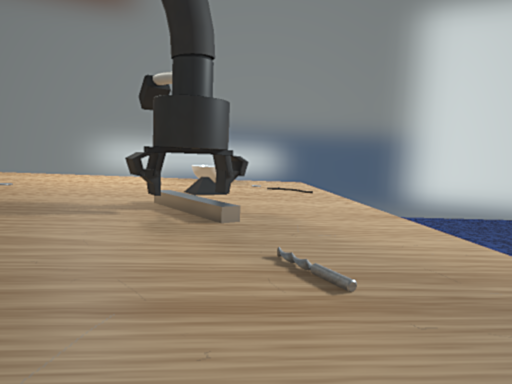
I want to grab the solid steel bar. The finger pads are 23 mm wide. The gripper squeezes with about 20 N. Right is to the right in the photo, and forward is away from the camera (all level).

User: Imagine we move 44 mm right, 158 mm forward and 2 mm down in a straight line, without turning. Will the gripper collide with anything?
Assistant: No.
